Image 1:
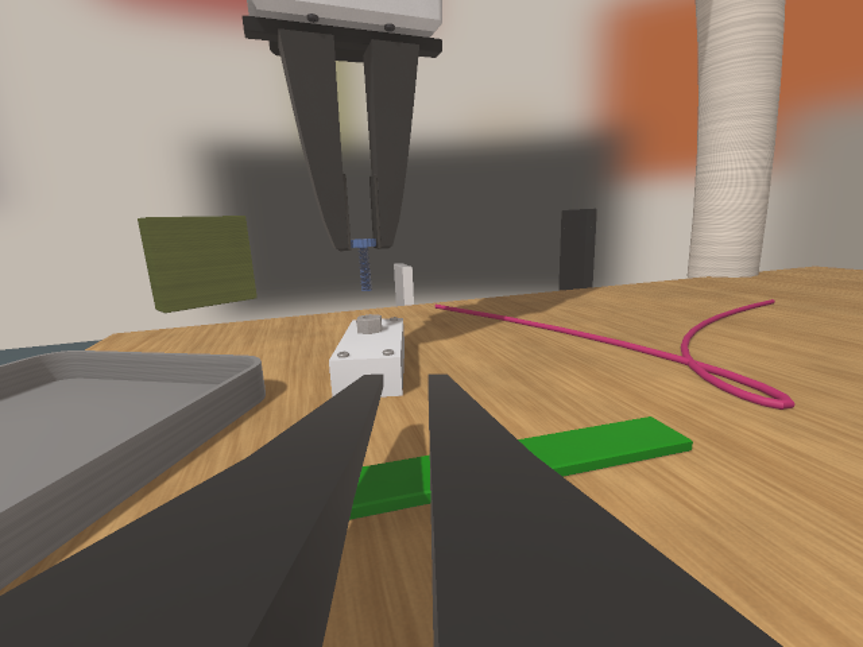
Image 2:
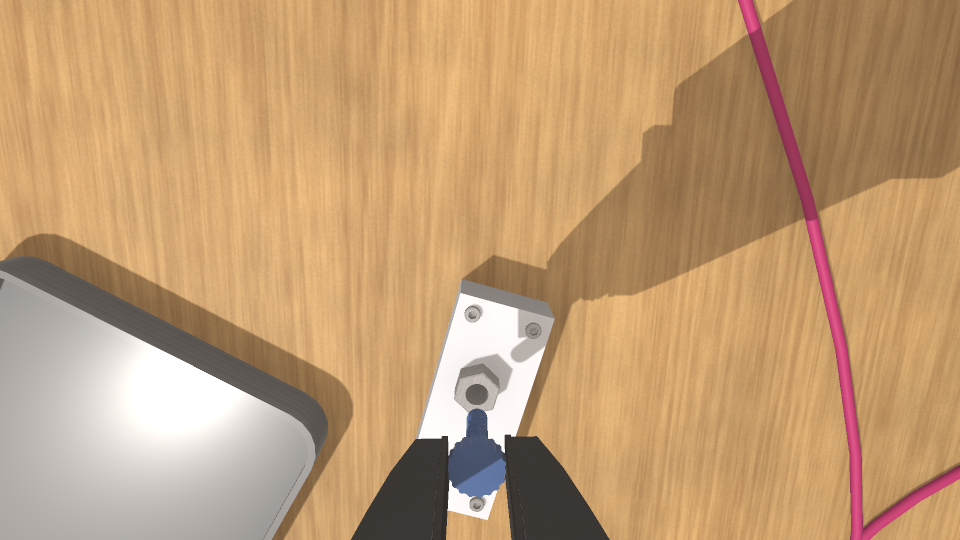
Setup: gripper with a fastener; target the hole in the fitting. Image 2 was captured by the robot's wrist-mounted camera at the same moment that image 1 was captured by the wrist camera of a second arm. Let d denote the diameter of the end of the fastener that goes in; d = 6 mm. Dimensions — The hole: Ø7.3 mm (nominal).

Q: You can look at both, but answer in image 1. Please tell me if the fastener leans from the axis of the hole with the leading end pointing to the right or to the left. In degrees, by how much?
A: 1° right
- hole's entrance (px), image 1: [369, 317]
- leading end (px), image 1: [366, 290]
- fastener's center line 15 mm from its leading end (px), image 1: [364, 262]
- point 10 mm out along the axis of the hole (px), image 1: [367, 299]
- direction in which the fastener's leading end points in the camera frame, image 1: [0.05, 0.97, 0.22]
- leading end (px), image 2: [477, 417]
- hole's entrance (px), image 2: [476, 394]
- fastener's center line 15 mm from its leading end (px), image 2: [476, 444]
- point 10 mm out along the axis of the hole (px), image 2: [477, 409]
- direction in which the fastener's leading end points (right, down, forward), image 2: [0.01, -0.20, 0.98]
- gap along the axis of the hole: 14.7 mm
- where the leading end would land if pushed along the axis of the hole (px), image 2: [476, 394]
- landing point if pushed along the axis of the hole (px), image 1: [368, 317]
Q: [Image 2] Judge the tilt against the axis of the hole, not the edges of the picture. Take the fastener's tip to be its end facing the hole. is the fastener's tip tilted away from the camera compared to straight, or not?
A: yes
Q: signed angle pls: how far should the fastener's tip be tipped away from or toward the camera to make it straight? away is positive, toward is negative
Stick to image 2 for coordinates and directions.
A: -2°
